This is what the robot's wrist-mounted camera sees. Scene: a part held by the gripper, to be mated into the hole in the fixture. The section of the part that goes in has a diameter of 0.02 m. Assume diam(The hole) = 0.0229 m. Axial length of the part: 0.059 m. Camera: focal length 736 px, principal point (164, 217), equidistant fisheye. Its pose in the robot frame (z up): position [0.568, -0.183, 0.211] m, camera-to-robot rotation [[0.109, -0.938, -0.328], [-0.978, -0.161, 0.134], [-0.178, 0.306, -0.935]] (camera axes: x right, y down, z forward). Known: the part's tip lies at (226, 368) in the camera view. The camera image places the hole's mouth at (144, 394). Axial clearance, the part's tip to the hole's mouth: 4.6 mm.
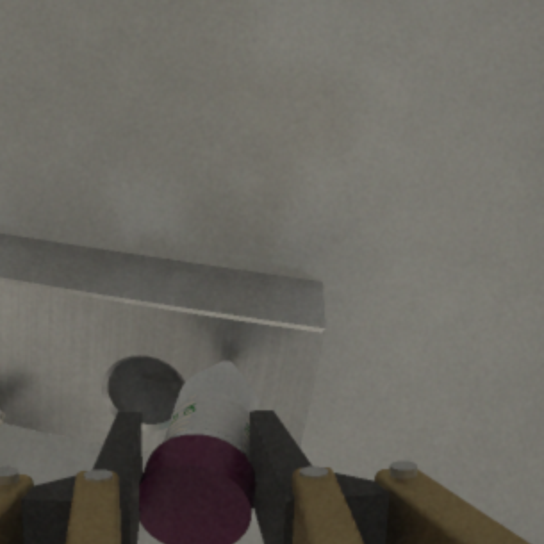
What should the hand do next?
Move the part 19.5 mm left and 18.6 mm farther from the camera. Then push it straight in.
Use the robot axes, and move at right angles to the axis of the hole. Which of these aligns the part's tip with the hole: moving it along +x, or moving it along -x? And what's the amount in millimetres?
15.9 mm -x
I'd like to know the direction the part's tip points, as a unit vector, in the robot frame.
[0.01, -0.01, -1.00]
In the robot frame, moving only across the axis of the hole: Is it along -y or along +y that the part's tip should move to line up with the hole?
+y
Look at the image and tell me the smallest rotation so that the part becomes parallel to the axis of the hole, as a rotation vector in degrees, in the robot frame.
[1, 0, 0]
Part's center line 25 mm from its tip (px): (214, 420)
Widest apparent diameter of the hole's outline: 79 px
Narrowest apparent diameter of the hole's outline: 65 px
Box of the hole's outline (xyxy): [106, 359, 184, 426]
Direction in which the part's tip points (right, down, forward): [0.19, -0.31, 0.93]
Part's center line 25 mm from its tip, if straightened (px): (215, 419)
